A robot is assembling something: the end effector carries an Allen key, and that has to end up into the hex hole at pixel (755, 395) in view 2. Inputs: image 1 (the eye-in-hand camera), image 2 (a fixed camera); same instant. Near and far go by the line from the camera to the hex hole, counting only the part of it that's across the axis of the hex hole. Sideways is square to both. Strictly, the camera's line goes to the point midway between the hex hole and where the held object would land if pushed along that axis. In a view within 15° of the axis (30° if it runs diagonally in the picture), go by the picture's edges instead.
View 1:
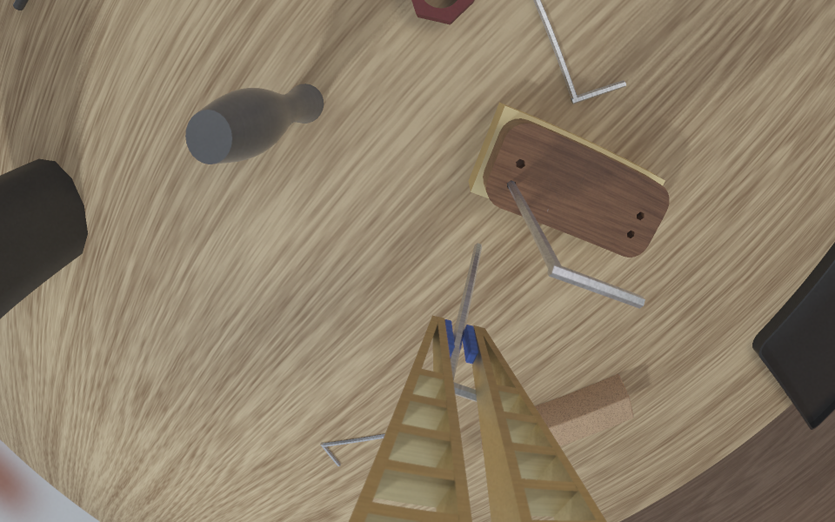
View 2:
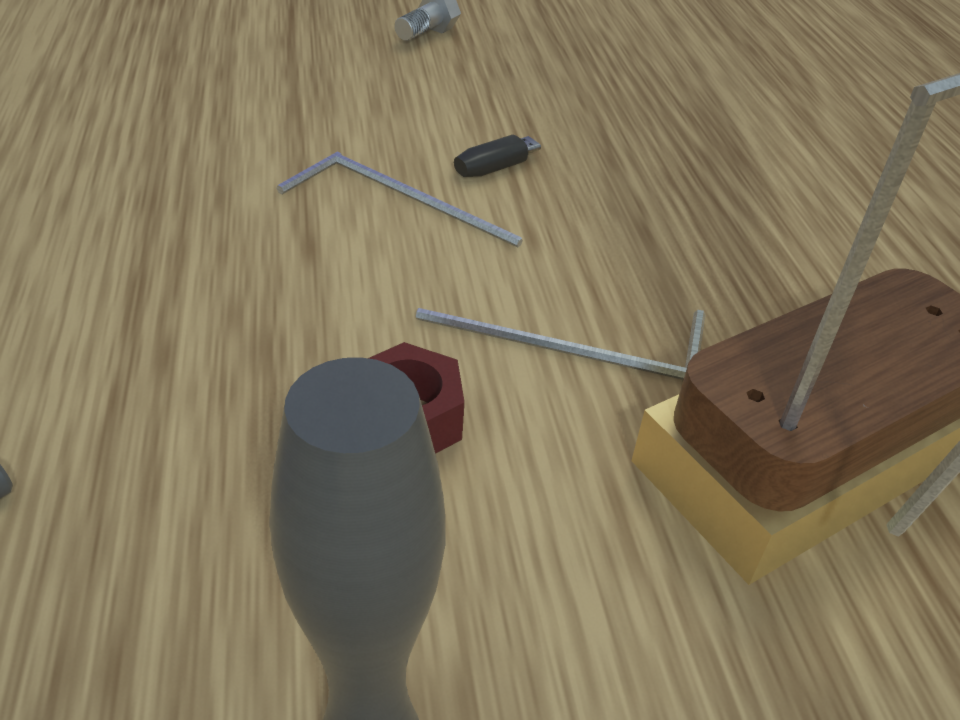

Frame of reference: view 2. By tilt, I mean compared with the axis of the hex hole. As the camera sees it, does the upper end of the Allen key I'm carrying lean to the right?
Yes
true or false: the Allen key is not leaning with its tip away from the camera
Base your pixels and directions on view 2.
false
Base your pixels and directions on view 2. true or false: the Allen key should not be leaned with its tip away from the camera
true
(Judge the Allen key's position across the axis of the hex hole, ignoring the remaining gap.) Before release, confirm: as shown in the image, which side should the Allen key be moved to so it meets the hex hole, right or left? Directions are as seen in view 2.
Left
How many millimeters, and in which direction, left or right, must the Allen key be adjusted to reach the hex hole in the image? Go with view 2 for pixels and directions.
33.9 mm, left
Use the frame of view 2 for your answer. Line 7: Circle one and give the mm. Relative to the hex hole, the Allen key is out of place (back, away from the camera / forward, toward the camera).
Forward, toward the camera, 19.2 mm
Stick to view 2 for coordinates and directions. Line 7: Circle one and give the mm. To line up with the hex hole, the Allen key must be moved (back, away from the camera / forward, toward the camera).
Back, away from the camera, 19.2 mm
